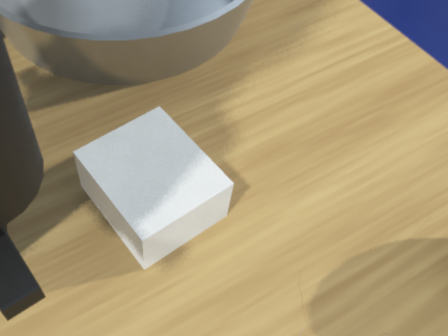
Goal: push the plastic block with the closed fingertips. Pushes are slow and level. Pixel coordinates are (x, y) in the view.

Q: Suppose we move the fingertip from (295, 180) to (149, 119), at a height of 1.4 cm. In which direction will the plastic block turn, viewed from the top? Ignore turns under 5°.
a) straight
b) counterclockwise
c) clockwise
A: b
